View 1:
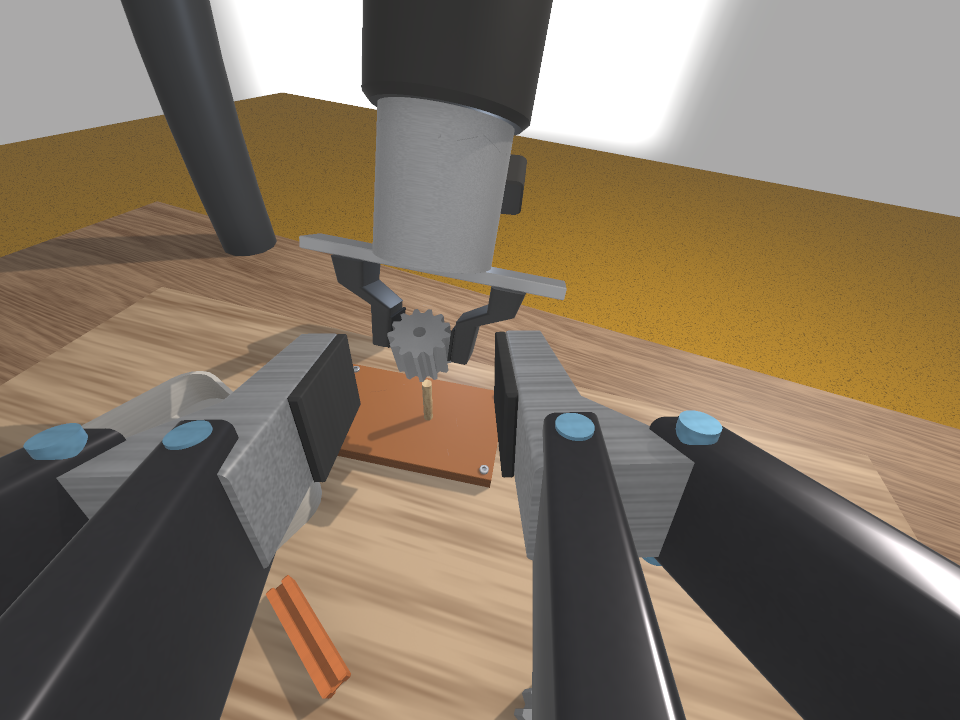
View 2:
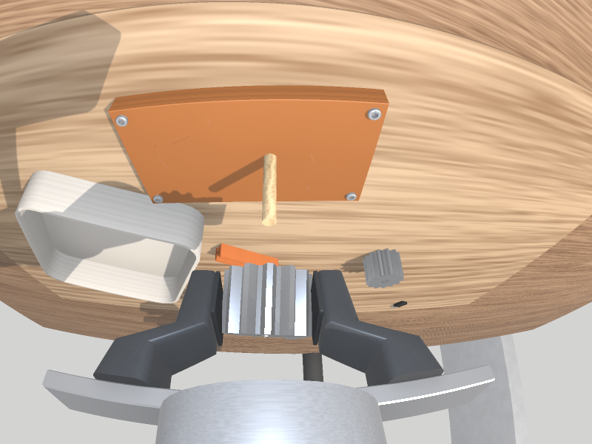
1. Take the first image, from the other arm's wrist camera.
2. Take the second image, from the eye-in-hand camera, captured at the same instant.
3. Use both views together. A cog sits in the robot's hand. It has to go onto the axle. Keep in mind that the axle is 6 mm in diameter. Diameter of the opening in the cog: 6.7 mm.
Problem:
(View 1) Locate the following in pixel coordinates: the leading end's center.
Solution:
(425, 357)
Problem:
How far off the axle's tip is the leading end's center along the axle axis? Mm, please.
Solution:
22.7 mm
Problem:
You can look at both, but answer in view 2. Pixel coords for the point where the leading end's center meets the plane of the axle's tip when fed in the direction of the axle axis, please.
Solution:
(268, 222)
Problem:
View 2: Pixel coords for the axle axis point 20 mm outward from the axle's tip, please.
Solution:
(269, 267)
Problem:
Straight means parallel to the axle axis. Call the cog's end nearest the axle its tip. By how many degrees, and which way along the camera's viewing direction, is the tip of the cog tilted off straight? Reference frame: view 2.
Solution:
10° toward the camera
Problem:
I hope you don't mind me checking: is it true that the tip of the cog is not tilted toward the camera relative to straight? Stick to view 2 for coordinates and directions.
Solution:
No
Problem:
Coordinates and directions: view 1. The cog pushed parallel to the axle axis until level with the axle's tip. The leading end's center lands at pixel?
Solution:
(426, 383)
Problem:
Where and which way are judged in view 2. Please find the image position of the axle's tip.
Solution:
(269, 222)
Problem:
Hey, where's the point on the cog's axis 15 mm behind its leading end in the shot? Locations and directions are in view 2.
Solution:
(266, 313)
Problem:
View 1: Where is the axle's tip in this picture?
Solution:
(426, 383)
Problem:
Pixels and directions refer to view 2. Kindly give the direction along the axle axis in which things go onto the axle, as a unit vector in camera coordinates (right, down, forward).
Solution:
[-0.04, -0.85, 0.53]
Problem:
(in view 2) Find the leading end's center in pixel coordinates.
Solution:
(268, 273)
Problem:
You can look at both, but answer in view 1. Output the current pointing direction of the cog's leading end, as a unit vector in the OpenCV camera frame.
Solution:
[0.00, 0.58, 0.81]
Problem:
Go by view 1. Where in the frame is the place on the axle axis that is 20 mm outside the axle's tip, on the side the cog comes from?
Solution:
(425, 360)
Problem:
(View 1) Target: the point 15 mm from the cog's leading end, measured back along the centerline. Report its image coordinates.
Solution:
(421, 341)
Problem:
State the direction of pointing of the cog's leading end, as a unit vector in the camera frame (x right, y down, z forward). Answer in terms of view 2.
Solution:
[0.02, -0.93, 0.38]
